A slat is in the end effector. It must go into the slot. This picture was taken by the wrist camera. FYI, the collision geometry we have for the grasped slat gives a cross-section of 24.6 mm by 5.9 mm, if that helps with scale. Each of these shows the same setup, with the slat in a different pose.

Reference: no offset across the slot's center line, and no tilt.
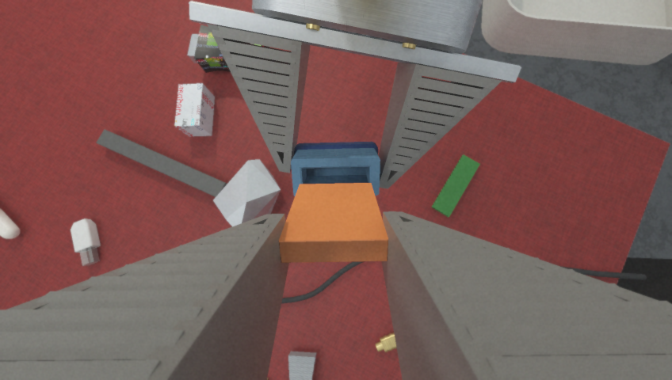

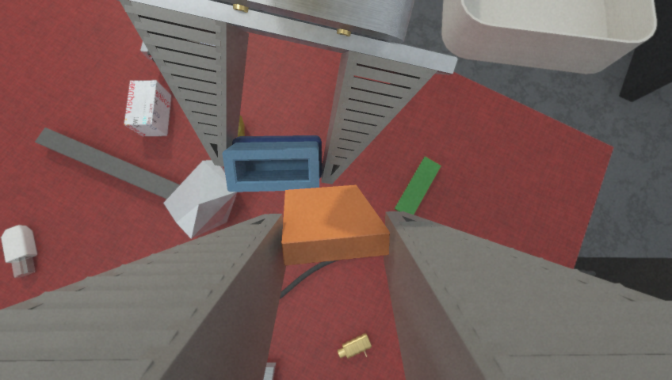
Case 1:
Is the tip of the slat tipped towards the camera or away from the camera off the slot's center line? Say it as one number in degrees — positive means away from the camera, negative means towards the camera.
+3
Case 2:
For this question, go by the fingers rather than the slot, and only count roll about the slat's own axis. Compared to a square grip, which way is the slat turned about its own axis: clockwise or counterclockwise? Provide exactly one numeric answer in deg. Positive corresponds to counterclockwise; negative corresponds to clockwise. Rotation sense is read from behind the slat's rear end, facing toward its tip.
0
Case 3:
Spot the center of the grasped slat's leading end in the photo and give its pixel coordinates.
(321, 195)
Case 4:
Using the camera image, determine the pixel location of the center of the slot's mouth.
(272, 171)

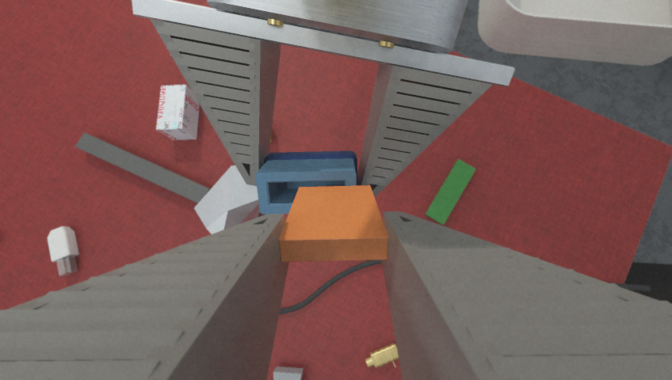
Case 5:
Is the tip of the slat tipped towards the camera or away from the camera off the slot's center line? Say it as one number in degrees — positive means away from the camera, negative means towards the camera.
+2
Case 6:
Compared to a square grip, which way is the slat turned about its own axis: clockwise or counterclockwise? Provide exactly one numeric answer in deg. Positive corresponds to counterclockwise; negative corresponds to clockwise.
0
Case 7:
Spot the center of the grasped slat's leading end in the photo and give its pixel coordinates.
(334, 193)
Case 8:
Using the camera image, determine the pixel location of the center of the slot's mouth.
(306, 193)

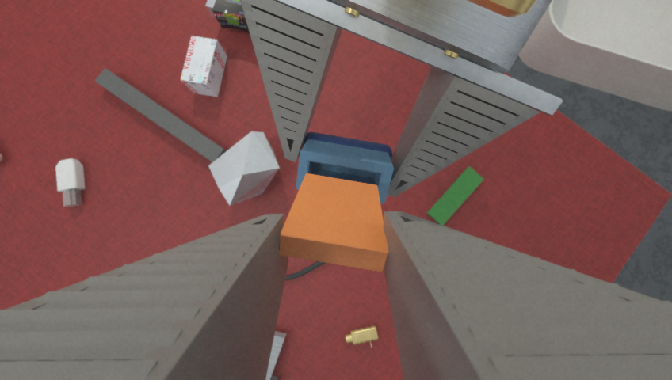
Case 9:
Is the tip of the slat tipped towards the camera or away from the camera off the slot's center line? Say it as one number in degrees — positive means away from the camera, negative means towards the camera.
0
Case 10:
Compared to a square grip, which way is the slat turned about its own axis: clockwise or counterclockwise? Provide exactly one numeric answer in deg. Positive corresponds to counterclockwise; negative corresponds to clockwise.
-10
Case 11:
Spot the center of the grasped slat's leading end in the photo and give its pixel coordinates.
(340, 186)
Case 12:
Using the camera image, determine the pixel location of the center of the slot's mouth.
(343, 178)

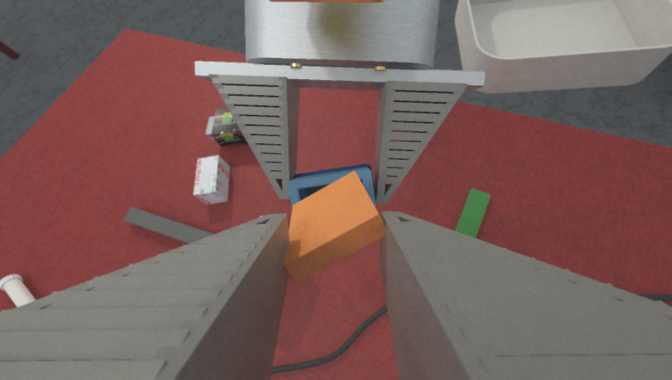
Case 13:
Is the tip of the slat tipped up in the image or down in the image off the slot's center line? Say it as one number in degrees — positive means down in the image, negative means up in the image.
-11
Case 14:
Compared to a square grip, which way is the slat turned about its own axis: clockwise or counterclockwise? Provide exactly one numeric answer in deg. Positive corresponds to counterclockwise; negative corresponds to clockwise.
+28
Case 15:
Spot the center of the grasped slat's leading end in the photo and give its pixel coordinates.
(327, 194)
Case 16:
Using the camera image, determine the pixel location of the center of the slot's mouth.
(331, 194)

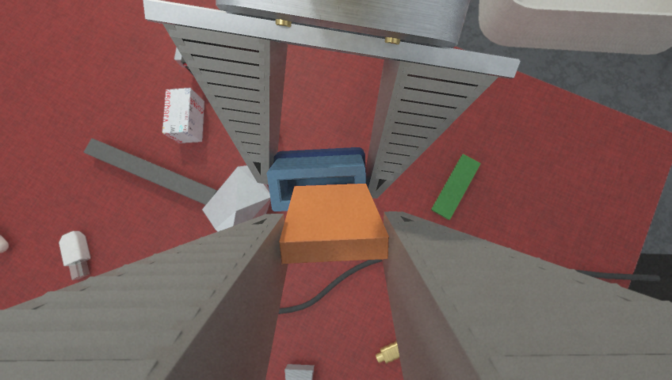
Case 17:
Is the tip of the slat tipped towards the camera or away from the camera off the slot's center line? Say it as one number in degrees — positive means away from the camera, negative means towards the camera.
+2
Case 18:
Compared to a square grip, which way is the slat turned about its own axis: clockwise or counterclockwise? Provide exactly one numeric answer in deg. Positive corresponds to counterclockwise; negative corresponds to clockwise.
0
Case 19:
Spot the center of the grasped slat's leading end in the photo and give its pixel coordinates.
(330, 192)
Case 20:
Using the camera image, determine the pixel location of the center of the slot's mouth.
(317, 189)

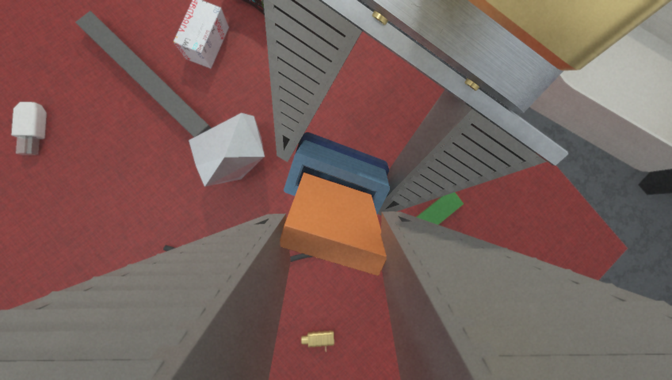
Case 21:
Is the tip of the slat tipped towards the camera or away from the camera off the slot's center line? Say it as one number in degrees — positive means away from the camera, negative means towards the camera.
+5
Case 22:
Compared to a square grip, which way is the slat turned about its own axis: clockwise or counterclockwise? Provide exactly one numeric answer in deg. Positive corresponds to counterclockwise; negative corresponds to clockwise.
-21
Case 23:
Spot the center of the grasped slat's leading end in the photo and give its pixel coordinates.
(335, 191)
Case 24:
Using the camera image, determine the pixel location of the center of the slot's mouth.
(336, 189)

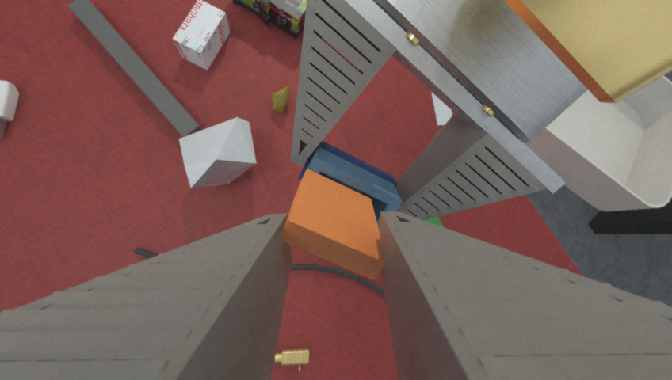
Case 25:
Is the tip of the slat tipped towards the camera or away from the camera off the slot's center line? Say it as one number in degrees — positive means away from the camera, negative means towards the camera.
0
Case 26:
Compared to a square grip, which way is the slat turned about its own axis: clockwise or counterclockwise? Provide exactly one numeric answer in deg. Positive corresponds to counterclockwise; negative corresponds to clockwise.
-28
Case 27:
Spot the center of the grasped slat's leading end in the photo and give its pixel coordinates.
(335, 190)
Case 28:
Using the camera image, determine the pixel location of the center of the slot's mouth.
(349, 198)
